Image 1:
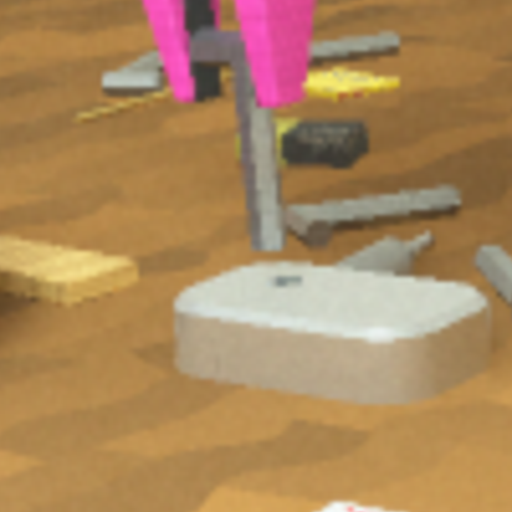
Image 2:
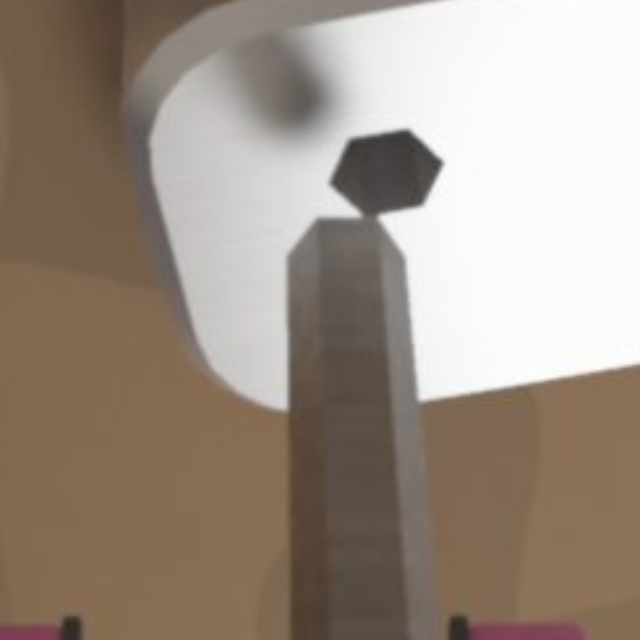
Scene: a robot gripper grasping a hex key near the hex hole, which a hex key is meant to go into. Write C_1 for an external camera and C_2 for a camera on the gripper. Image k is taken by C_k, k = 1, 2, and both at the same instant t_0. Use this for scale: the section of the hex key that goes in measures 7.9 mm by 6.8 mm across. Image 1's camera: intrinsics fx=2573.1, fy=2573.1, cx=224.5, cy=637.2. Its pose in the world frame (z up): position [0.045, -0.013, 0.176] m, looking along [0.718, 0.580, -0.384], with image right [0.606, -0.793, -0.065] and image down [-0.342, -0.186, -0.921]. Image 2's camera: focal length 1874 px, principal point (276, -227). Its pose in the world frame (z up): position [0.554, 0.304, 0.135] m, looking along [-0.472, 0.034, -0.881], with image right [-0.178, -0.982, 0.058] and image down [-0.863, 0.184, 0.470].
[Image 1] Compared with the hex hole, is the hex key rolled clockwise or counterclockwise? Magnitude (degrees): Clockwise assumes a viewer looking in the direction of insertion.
clockwise, 10°

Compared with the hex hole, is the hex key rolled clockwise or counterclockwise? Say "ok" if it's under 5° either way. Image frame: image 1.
clockwise

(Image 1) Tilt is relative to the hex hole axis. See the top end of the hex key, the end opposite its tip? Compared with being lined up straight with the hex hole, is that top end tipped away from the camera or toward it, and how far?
Away from the camera, 2 degrees.

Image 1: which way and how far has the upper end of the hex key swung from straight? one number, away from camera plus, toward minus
+2°

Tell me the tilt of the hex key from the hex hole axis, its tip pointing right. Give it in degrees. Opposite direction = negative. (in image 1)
3

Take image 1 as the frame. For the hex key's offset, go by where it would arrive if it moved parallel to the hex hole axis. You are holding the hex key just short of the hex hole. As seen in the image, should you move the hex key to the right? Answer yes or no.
Yes

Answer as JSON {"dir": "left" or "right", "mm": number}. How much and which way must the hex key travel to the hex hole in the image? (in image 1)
{"dir": "right", "mm": 3}

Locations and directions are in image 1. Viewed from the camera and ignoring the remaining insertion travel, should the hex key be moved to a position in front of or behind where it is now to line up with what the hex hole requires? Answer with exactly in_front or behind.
in_front
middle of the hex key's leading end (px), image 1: (269, 248)
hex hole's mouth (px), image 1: (284, 281)
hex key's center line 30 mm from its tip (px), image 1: (254, 105)
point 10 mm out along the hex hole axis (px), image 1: (282, 234)
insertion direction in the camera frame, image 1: [0.06, 0.92, 0.38]
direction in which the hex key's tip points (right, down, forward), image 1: [0.11, 0.93, 0.35]
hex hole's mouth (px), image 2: (386, 173)
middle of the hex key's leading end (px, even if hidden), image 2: (345, 251)
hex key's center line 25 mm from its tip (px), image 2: (363, 578)
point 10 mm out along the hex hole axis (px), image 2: (403, 276)
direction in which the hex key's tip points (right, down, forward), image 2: [0.00, -0.48, 0.88]
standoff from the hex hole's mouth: 7 mm
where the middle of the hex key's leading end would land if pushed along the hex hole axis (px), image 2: (337, 183)
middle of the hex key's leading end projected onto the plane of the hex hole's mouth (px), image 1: (271, 279)

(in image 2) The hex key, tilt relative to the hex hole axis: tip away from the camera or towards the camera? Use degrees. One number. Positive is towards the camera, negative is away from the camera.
0
